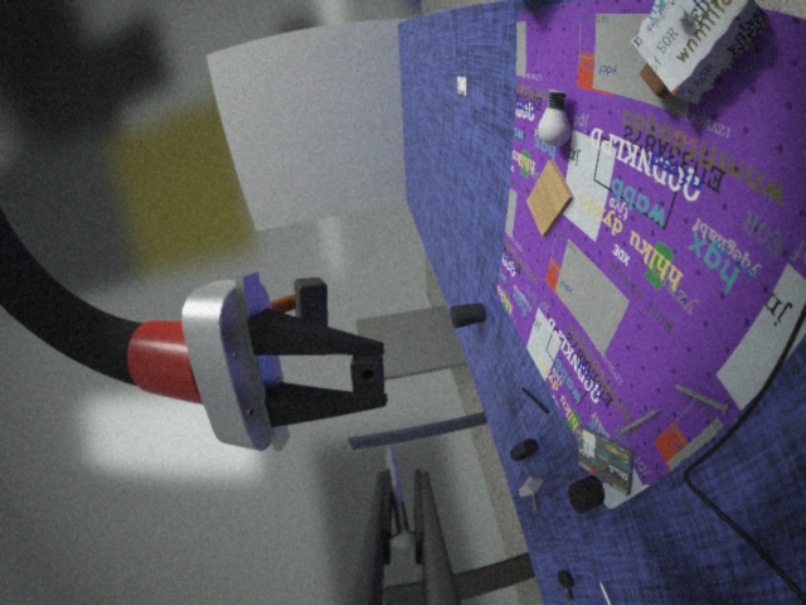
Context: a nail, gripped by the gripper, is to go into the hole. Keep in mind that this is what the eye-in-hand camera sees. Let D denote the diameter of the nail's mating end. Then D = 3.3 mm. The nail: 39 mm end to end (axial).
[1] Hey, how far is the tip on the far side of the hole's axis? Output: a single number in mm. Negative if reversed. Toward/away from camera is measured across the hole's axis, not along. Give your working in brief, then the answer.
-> Tip at (388, 444), hole at (367, 375)
Gap along the axis ≈ 53.1 mm
Pushed straight in, it lands at (389, 372)
Its miss has a component of 4.0 px closer to the camera
Scale that way ≈ 1.81 px/mm
Offset = 4.0 / 1.81 = 2.2 mm
So: -2.2

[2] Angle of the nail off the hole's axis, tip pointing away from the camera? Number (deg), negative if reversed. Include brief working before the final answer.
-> Tip at (388, 444)
30 mm back along its center line: (399, 513)
If it were straight, that would be at (388, 512)
The difference has a component of 0.6 px farther from the camera
At about 2.13 px/mm, that's 0.6 / 2.13 = 0.3 mm
Its rear end leans asin(0.3 / 30) = 1° that way, so its tip points closer to the camera
So: -1

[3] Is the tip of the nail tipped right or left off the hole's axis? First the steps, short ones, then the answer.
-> Tip at (388, 444)
30 mm back along its center line: (399, 513)
If it were straight, that would be at (388, 512)
The difference has a component of 11.7 px right
At about 3.72 px/mm, that's 11.7 / 3.72 = 3.1 mm
Its rear end leans asin(3.1 / 30) = 6° that way, so its tip points left
So: left

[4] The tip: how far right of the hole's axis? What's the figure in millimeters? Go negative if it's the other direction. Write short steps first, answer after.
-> Tip at (388, 444), hole at (367, 375)
Gap along the axis ≈ 53.1 mm
Pushed straight in, it lands at (389, 372)
Its miss has a component of 21.1 px right
Scale that way ≈ 2.07 px/mm
Offset = 21.1 / 2.07 = 10.2 mm
So: 10.2

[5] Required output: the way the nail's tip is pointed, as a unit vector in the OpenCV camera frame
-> [-0.14, -0.28, 0.95]

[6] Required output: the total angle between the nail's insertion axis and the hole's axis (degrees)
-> 6 degrees
